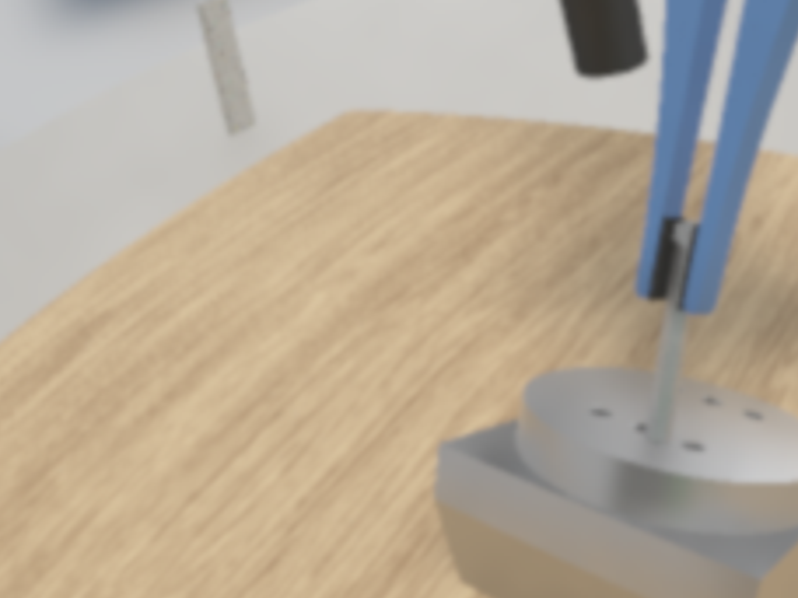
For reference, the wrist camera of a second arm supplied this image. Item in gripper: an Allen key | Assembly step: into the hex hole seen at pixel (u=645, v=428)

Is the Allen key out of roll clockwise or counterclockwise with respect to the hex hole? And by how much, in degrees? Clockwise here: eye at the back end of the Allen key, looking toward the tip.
Hard to tell from this view: probably between 43° clockwise and 18° counterclockwise. I'd look again from closer, or from another side.
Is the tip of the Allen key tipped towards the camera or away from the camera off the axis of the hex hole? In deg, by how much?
6° towards
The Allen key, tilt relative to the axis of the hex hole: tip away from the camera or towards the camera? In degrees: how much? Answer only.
6° towards
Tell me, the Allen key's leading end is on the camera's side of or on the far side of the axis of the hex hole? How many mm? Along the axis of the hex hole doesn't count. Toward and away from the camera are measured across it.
Unclear from this view: somewhere between 21.0 mm to the camera's side and 7.0 mm to the camera's side. I'd look again from closer, or from another side.
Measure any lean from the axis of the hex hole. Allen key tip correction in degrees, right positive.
-3
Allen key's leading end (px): (657, 439)
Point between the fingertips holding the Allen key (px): (673, 305)
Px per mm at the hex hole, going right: 3.6
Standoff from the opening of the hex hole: 0.5 mm
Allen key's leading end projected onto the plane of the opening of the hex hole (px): (657, 441)
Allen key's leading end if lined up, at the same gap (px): (645, 426)
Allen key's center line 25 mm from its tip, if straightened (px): (676, 351)
